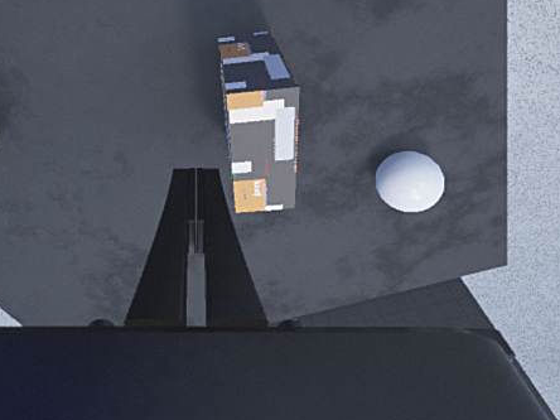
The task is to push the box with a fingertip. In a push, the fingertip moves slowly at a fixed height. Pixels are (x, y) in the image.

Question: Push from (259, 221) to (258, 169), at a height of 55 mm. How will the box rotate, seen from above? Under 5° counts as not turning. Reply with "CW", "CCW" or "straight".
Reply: straight
